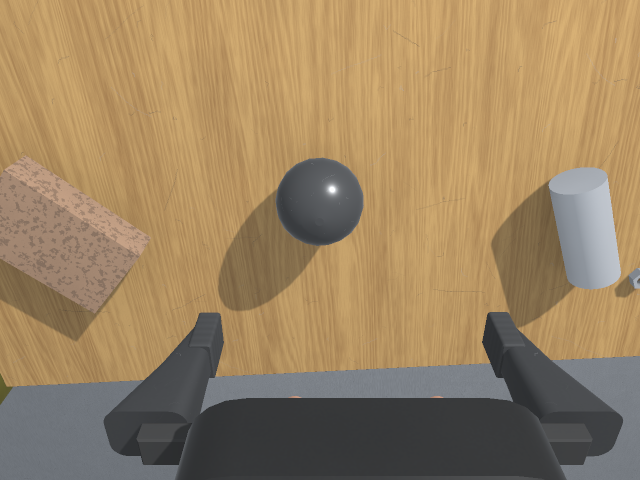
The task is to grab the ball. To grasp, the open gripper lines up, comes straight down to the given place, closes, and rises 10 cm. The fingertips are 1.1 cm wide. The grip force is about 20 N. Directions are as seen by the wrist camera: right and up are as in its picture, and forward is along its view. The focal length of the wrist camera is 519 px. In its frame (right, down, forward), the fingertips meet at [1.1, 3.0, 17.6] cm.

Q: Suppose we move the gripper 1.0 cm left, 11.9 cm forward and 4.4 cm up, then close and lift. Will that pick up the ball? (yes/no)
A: no

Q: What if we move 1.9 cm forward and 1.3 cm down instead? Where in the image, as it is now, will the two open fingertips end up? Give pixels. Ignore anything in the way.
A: [231, 354] and [468, 354]

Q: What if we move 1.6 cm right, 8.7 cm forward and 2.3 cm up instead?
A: [286, 253] and [462, 253]

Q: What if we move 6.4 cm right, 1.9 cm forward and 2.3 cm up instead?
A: [401, 259] and [637, 258]

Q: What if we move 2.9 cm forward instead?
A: [236, 315] and [461, 315]

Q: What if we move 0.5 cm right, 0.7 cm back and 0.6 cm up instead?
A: [233, 312] and [506, 312]

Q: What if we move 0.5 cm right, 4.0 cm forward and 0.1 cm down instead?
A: [251, 314] and [465, 313]
